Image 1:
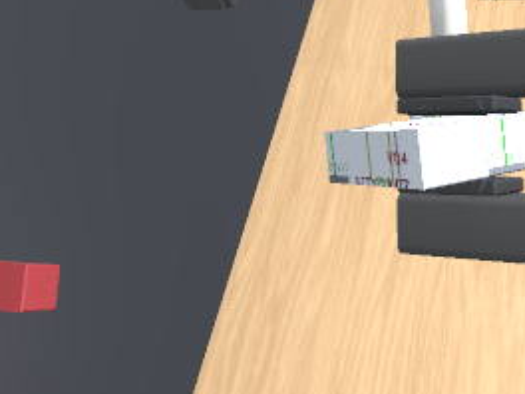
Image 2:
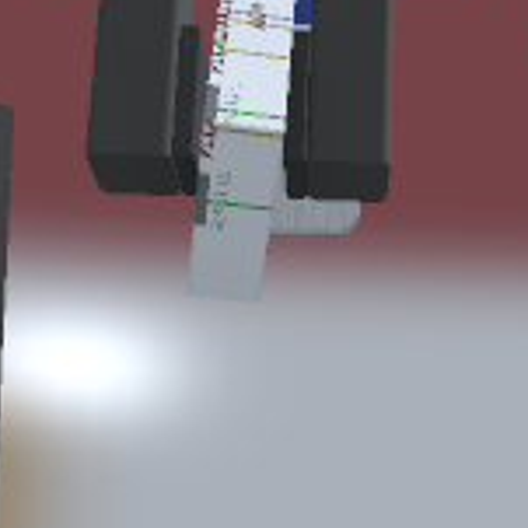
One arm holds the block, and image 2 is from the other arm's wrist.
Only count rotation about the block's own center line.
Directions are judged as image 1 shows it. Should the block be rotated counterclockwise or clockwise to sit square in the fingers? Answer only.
clockwise
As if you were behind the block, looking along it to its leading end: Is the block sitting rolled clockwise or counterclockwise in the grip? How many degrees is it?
counterclockwise, 7°
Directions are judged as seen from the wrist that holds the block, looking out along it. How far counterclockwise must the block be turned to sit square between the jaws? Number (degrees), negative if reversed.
-7
